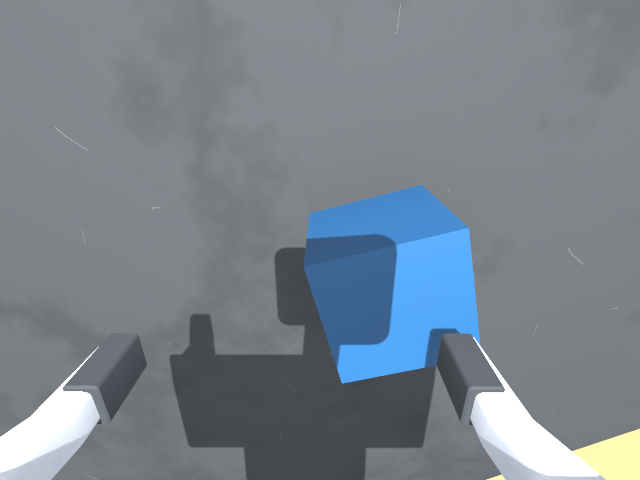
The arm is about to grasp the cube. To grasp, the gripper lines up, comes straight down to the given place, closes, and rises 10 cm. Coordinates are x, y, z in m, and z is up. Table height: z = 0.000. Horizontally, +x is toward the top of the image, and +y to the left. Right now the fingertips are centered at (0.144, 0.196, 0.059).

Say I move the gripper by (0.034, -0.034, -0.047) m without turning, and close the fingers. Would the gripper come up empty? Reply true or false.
true

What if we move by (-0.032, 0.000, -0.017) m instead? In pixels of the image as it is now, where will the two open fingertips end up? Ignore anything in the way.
(182, 382) and (413, 382)

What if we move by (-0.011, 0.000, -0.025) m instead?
(181, 327) and (413, 327)

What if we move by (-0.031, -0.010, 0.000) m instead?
(191, 419) and (454, 420)

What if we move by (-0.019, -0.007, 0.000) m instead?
(175, 395) and (449, 395)
